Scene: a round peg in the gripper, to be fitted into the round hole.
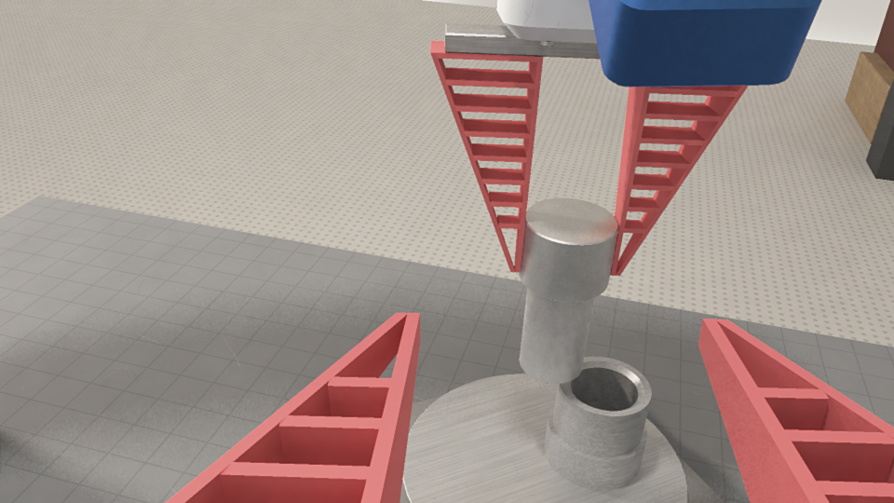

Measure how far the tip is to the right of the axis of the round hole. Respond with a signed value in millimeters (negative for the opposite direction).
-22.6

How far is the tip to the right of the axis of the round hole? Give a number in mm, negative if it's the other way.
-22.6

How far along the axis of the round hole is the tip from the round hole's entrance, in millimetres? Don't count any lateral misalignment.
6.2 mm

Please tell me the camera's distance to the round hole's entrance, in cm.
31.6 cm

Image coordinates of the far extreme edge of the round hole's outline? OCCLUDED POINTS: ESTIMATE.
(607,364)

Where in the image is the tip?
(550,364)

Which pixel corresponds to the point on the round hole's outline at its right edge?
(639,391)

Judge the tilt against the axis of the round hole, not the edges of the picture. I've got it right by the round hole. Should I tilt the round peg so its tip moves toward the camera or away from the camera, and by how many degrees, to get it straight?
Tip toward the camera, 2°

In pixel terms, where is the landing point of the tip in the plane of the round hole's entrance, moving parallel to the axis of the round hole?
(548,376)

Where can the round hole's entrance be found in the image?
(604,384)
